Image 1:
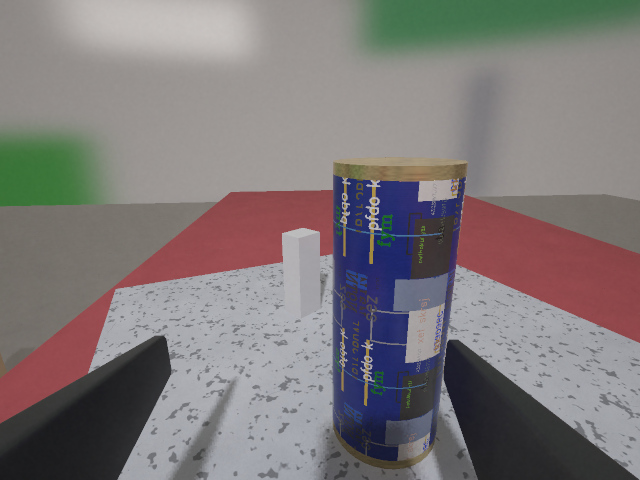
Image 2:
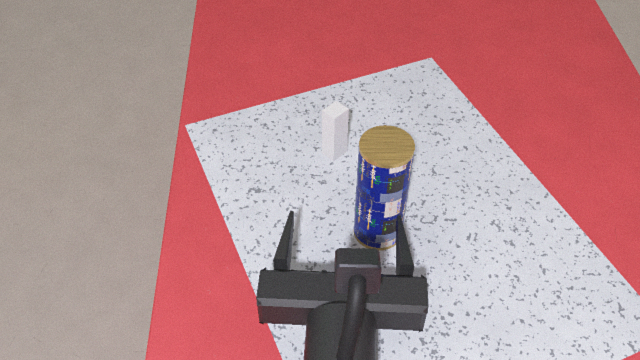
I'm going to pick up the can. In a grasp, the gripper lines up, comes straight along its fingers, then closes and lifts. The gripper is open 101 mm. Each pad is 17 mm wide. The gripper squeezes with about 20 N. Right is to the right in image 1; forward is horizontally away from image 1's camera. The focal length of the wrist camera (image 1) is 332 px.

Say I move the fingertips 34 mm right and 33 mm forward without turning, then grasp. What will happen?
It's held firmly, and lifts cleanly.

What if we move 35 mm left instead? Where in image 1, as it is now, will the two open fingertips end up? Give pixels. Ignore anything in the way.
(73, 355) and (346, 359)

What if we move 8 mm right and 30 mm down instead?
(200, 418) and (458, 424)

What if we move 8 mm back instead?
(159, 368) and (453, 373)

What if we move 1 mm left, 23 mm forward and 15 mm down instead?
(194, 350) and (421, 354)
